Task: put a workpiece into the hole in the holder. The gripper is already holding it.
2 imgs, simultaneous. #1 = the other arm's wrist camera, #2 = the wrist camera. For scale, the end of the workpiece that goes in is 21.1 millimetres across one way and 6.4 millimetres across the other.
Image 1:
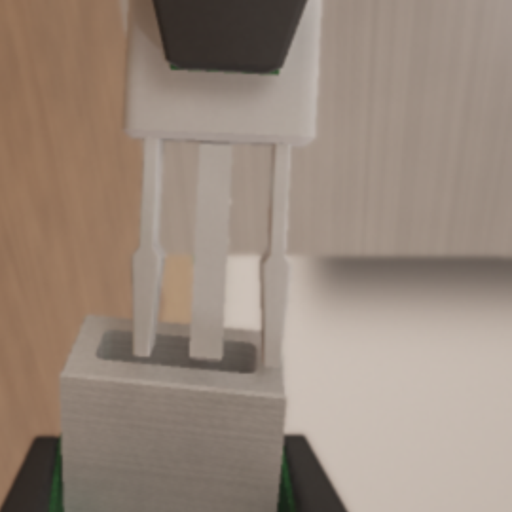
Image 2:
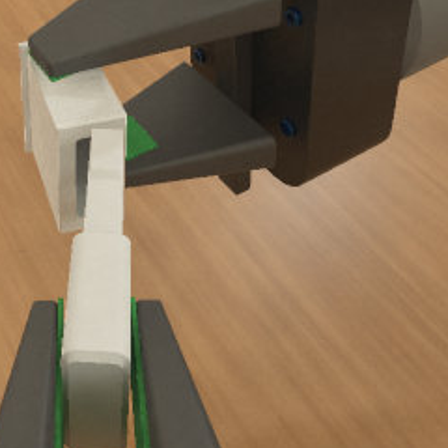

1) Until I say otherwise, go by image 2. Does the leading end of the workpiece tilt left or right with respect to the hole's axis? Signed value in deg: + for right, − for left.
18.8
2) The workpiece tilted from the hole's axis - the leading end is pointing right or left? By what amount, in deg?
Right, 18.8°
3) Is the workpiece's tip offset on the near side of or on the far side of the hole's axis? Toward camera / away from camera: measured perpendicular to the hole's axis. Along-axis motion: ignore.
Near side
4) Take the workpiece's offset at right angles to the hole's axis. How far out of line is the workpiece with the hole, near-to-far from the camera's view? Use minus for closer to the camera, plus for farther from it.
-3.2 mm
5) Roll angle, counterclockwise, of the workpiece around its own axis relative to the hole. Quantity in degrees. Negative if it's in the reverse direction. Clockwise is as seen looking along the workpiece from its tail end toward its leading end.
0.0
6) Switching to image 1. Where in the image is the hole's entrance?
(176, 350)
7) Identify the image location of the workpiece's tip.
(206, 354)
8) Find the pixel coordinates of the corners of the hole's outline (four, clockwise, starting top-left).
(104, 328), (256, 342), (257, 374), (93, 358)
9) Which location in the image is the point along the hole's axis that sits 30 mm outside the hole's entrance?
(183, 145)
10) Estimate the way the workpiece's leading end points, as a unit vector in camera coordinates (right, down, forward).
[-0.05, 1.00, -0.01]
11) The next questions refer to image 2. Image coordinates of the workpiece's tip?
(107, 165)
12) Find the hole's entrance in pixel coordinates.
(92, 177)
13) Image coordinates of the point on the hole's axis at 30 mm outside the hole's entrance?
(142, 293)
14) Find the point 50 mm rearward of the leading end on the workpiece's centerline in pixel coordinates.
(95, 407)
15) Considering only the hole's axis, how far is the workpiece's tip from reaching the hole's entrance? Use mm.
1.7 mm
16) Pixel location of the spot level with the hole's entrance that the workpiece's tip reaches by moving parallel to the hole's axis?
(104, 159)
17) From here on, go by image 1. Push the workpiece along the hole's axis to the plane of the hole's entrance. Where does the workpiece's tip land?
(206, 365)
